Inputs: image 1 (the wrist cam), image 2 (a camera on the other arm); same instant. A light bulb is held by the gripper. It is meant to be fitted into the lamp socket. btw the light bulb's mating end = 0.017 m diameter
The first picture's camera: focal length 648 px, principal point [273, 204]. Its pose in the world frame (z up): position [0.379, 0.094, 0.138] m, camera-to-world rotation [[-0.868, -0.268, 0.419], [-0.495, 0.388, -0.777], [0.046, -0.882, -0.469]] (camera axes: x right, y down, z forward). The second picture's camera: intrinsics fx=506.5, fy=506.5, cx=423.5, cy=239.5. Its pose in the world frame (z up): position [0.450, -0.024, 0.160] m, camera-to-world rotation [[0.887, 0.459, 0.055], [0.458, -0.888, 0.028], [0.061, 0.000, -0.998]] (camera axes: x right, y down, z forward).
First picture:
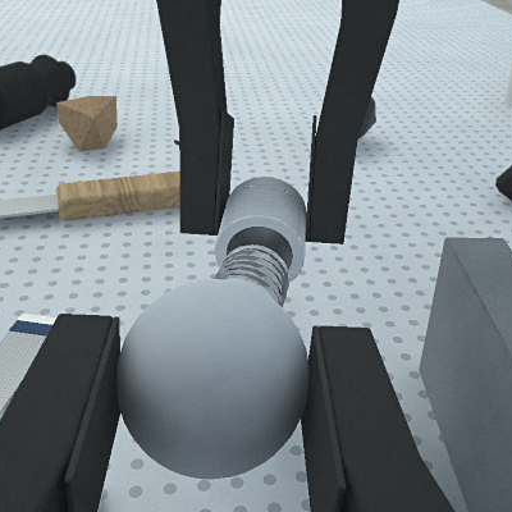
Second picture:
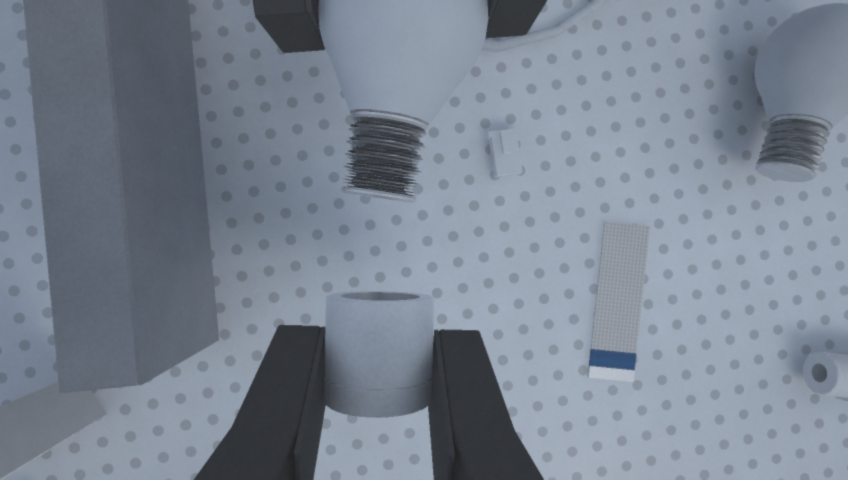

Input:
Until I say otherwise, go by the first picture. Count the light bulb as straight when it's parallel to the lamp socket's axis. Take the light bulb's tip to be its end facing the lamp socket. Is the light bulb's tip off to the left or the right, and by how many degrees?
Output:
The right, 7°
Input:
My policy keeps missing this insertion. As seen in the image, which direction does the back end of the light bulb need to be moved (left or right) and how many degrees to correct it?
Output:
Right, 7 degrees
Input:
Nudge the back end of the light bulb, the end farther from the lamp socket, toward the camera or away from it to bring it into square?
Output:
Away from it
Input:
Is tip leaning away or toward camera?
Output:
away
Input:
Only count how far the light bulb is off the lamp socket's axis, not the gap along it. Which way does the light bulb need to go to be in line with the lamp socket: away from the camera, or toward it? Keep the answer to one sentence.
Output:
It needs to go away from the camera.
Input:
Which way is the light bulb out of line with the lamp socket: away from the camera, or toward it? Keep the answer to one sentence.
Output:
It is out of line toward the camera.
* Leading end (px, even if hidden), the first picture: [255, 274]
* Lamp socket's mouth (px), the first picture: [259, 255]
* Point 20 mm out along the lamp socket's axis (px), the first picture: [252, 299]
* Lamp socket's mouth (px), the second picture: [380, 296]
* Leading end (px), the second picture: [378, 197]
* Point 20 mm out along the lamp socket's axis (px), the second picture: [382, 209]
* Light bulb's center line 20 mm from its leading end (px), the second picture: [391, 104]
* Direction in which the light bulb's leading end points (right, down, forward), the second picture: [-0.15, 0.99, 0.06]
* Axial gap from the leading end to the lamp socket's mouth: 22 mm
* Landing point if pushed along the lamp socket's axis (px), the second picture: [376, 300]
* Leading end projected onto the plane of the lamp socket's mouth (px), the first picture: [263, 228]
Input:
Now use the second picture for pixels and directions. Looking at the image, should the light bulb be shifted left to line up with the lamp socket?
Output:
No
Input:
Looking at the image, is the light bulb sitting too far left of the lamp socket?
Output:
Yes
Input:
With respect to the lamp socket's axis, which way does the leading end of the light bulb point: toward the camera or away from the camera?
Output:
Away
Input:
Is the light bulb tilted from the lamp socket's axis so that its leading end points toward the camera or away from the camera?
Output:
Away
